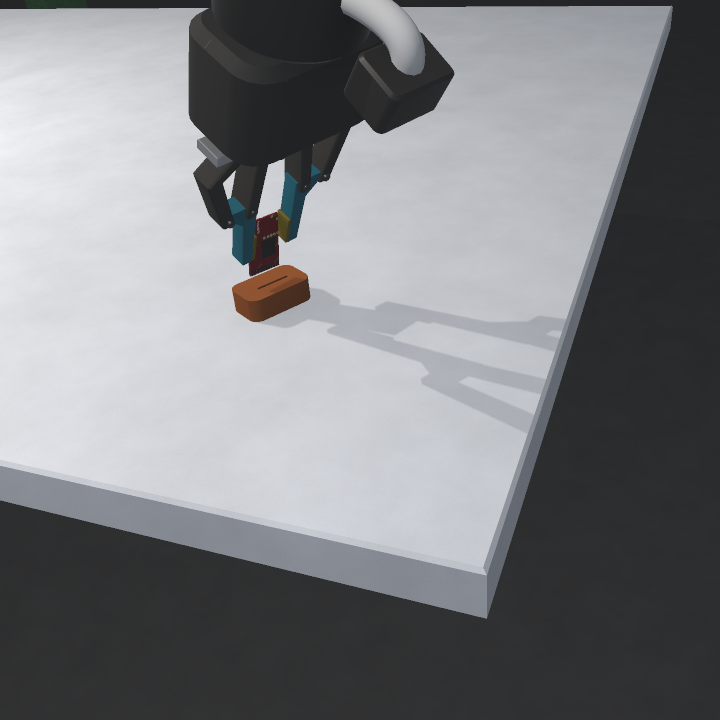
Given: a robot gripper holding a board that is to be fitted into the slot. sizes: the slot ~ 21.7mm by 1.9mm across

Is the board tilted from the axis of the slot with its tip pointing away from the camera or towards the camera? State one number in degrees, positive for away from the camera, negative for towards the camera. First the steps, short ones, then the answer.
If it were straight, the board would be seen about 63° from end-on
It's seen about 58° from end-on
Its top leans 63 - 58 = 5° towards the camera, so its tip points away from the camera
Final answer: 5
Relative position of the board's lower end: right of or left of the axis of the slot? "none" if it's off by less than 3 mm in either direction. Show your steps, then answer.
Tip at (264,270), slot at (272,282)
Gap along the axis ≈ 8.0 mm
Pushed straight in, it lands at (266,282)
Its miss has a component of 6.5 px left
Scale that way ≈ 1.65 px/mm
Offset = 6.5 / 1.65 = 3.9 mm
Final answer: Left
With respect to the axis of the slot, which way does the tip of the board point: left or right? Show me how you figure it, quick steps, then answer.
Tip at (264,270)
30 mm back along its center line: (262,226)
If it were straight, that would be at (256,225)
The difference has a component of 5.5 px right
At about 1.72 px/mm, that's 5.5 / 1.72 = 3.2 mm
Its top leans asin(3.2 / 30) = 6° that way, so its tip points left
Final answer: Left
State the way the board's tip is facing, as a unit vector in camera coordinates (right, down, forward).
[-0.04, 0.78, 0.62]
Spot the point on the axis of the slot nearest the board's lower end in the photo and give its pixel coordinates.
(271,270)
